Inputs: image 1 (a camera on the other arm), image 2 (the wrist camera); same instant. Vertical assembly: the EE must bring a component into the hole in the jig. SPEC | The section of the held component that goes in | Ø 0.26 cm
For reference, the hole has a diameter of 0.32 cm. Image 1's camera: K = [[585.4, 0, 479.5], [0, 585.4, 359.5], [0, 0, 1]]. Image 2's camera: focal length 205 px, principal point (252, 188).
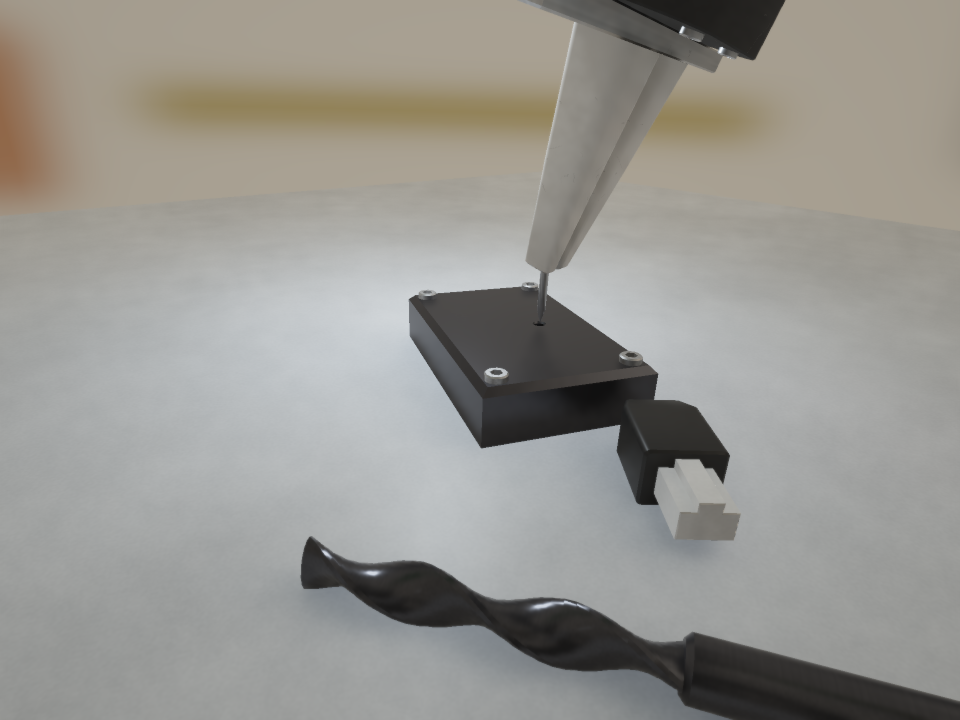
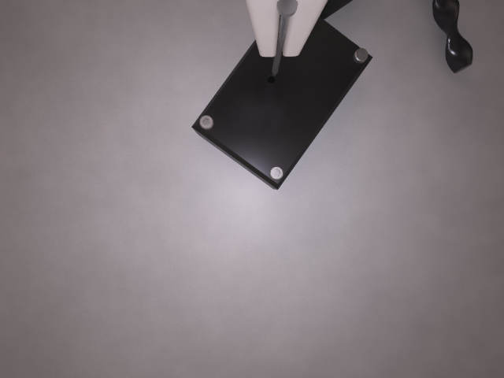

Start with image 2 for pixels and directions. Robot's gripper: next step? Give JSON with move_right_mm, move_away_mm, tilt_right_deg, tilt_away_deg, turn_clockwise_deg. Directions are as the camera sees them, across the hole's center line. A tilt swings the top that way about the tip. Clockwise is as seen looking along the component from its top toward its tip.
{"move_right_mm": -0.7, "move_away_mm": -0.8, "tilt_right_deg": 2, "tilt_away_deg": 0, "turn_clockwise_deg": 0}
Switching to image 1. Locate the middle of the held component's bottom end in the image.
(539, 321)
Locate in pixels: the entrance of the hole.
(539, 323)
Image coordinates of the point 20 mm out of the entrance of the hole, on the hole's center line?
(543, 261)
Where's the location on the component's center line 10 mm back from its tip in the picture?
(542, 290)
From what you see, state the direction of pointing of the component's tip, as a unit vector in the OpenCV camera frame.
[-0.05, 0.92, 0.38]
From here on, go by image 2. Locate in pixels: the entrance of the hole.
(271, 78)
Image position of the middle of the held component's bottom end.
(273, 76)
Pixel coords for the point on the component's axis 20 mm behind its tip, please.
(279, 45)
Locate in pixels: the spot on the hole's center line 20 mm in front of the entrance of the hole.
(278, 49)
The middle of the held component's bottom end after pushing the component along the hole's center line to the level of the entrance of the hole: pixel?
(273, 77)
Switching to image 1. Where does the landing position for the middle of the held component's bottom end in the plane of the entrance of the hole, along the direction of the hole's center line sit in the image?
(539, 324)
